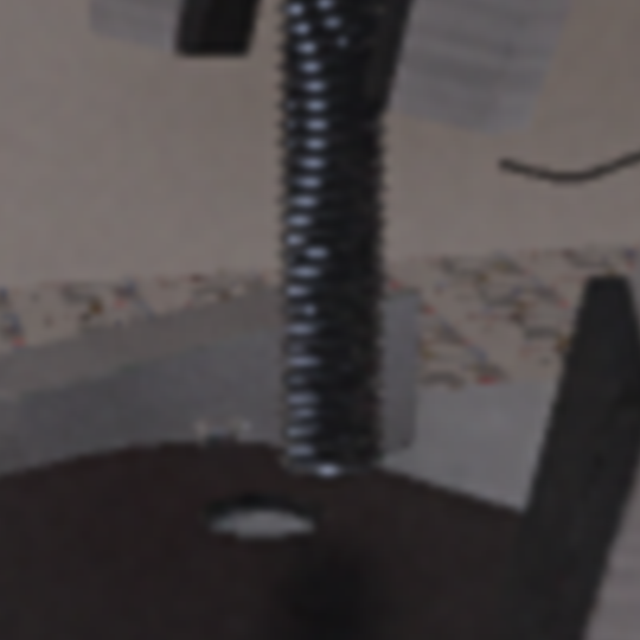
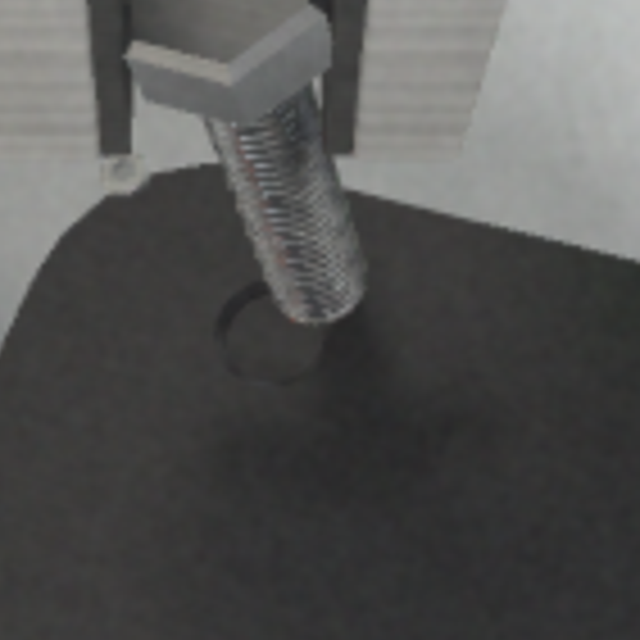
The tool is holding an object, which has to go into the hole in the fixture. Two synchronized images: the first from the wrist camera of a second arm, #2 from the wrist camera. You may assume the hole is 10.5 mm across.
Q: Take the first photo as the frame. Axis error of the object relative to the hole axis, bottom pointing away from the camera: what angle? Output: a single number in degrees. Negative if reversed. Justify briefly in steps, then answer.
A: If it were straight, the object would be seen about 73° from end-on
It's seen about 74° from end-on
Its top leans 74 - 73 = 1° farther from the camera, so its bottom points closer to the camera
=> -1

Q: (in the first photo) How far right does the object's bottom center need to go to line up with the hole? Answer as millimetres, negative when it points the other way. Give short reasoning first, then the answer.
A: Bottom at (331, 463), hole at (263, 513)
Gap along the axis ≈ 4.8 mm
Pushed straight in, it lands at (330, 512)
Its miss has a component of 67.4 px right
Scale that way ≈ 10.71 px/mm
Offset = 67.4 / 10.71 = 6.3 mm
=> -6.3
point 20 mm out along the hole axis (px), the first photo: (263, 301)
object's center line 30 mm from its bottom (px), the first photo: (332, 129)
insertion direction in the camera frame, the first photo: [0.05, 0.90, 0.43]
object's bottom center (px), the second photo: (319, 283)
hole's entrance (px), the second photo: (272, 331)
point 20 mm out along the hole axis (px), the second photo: (238, 244)
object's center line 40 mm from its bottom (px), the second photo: (245, 67)
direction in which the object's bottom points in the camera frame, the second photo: [0.20, 0.47, 0.86]
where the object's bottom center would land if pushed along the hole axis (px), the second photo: (325, 303)
